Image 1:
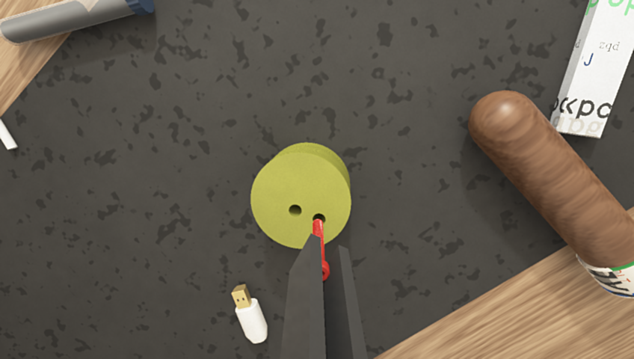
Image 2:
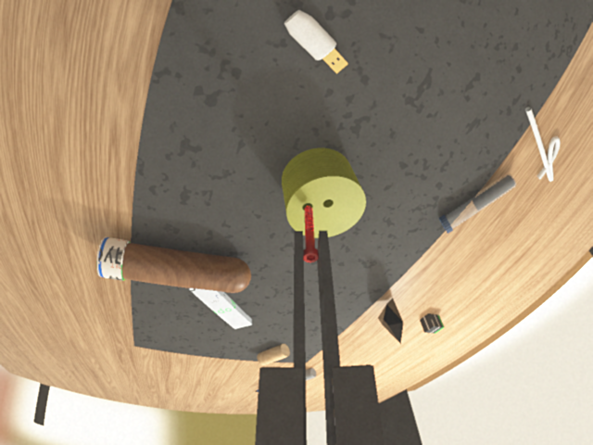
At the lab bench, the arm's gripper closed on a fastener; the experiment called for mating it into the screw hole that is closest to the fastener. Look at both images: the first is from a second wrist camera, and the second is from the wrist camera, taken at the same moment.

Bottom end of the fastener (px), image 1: [317, 223]
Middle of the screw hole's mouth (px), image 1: [319, 219]
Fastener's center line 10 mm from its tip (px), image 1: [317, 234]
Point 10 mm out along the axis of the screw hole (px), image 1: [317, 227]
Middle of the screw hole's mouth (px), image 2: [307, 207]
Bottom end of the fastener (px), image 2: [308, 209]
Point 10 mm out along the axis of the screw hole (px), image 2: [310, 218]
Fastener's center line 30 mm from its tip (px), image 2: [310, 247]
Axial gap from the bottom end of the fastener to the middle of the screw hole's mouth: 0.003 m
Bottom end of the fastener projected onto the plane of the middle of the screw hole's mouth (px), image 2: [307, 205]
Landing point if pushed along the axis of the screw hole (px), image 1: [318, 221]

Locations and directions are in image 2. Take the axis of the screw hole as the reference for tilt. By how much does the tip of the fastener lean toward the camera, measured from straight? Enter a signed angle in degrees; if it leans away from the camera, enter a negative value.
-4.6°

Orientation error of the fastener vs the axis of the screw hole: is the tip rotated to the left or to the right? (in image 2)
Right

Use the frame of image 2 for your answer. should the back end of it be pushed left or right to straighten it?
right

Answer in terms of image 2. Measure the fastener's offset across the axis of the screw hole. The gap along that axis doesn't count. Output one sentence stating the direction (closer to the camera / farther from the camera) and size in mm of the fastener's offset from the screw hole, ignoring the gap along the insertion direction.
The fastener is 1 mm closer to the camera.

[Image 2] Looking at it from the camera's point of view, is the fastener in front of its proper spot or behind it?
front
